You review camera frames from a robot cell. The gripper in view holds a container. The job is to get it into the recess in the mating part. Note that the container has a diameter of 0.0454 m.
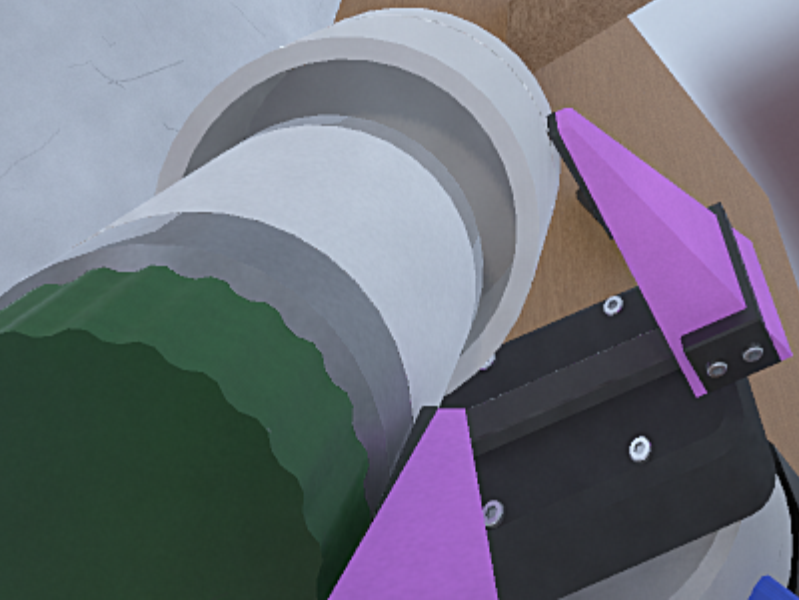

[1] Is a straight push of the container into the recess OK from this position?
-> Yes. It's lined up and straight, so slide it straight in.
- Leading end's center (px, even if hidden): (333, 263)
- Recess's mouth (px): (345, 230)
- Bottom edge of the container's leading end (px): (333, 401)
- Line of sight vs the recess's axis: 27 degrees
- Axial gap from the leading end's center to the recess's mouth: 7.3 mm
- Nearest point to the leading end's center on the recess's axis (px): (329, 248)
